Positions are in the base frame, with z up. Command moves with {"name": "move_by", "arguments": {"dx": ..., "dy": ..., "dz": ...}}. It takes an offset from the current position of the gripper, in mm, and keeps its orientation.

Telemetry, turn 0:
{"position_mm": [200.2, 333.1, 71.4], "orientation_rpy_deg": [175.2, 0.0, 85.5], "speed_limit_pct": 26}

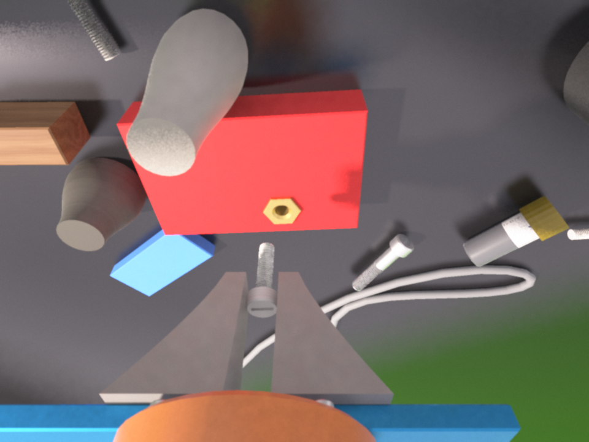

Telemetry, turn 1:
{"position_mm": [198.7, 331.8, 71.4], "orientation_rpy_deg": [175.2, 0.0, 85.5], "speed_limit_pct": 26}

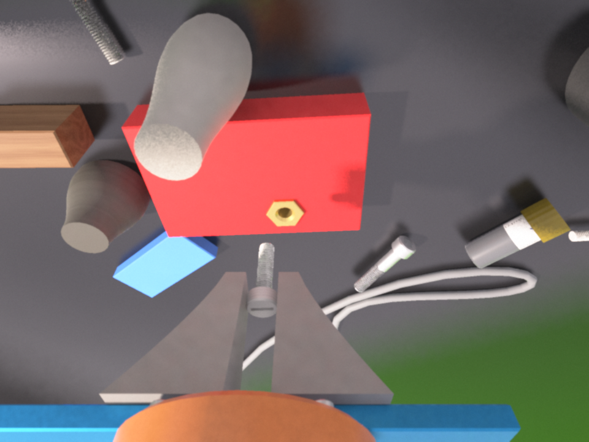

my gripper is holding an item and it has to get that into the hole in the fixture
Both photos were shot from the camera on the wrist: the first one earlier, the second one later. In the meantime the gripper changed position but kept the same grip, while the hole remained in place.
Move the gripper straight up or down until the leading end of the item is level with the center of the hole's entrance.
{"name": "move_by", "arguments": {"dx": 0.0, "dy": 0.0, "dz": -29.1}}
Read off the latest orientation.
[175.2, 0.0, 85.5]
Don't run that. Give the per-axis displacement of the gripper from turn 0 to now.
[-1.5, -1.3, 0.0]
